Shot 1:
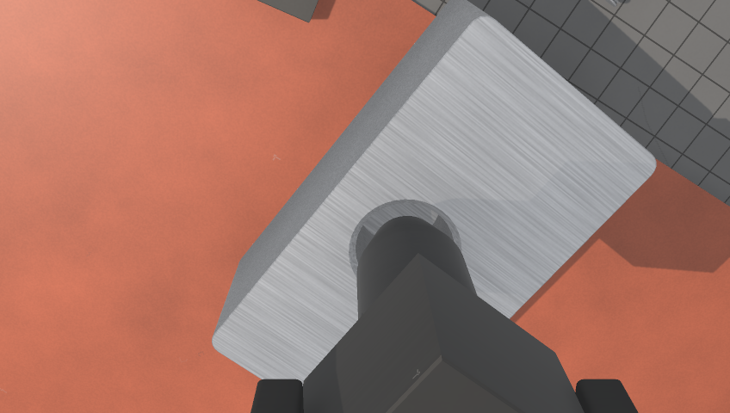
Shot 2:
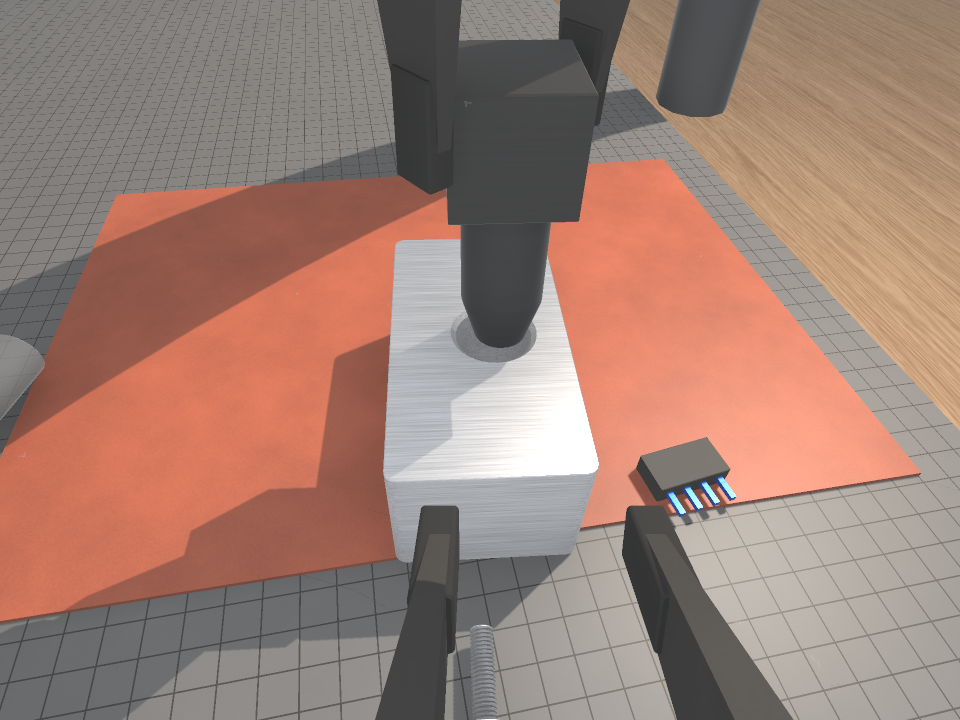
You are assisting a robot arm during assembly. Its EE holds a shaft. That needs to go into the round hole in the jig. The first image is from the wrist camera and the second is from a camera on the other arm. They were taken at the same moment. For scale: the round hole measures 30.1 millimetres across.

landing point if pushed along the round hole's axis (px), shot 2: [499, 335]
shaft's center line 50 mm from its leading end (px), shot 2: [505, 219]
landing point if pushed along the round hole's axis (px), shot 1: [405, 242]
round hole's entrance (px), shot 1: [405, 252]
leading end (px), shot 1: [406, 247]
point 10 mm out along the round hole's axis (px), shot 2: [494, 312]
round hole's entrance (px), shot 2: [493, 331]
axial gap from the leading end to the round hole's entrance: 0.0034 m
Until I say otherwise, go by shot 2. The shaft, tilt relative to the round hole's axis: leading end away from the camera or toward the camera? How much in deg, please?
away, 0.8 deg
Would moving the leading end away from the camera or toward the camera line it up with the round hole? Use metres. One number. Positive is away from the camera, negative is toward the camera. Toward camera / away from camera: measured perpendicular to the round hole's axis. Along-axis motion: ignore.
0.0021
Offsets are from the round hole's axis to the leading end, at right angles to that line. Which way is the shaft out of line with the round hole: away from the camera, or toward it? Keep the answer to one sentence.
It is out of line toward the camera.
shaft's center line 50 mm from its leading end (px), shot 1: [423, 338]
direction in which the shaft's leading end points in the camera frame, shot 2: [-0.02, 0.69, 0.73]
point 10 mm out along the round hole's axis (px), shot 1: [407, 266]
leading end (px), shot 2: [499, 329]
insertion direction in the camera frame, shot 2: [-0.03, 0.70, 0.72]
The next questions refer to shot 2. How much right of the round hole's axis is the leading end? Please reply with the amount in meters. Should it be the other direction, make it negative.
0.0023
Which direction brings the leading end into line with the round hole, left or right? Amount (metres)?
left, 0.0023 m
